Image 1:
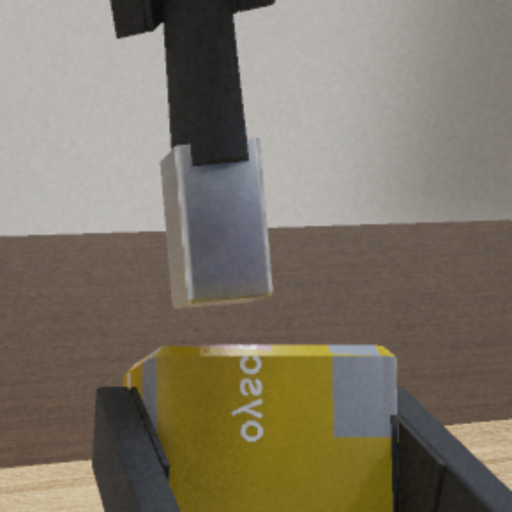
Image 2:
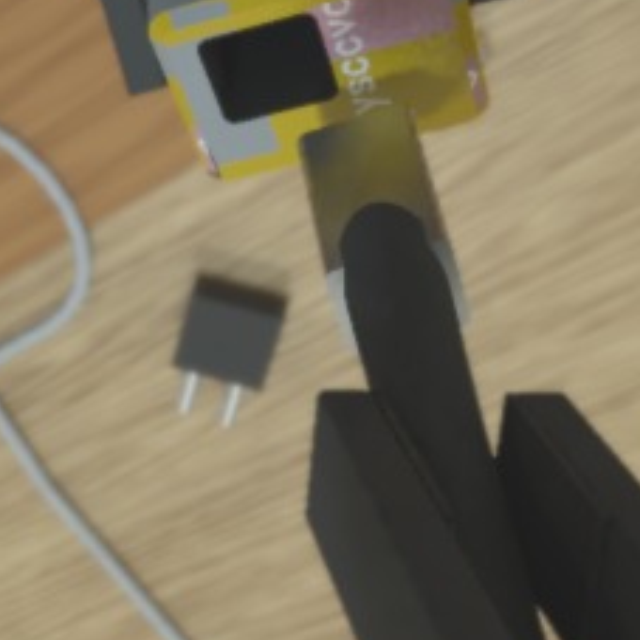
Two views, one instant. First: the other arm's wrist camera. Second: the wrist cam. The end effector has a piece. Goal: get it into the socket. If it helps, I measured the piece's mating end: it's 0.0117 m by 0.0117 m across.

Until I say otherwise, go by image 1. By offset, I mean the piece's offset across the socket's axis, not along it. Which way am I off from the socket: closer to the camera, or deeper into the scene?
Deeper into the scene.
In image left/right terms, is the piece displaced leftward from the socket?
Yes
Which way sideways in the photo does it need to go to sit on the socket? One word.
right
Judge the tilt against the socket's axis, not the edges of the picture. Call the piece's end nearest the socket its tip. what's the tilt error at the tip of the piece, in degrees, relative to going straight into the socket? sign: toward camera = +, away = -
-6.8°
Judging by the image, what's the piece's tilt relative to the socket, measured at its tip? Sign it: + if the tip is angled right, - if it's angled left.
3.6°
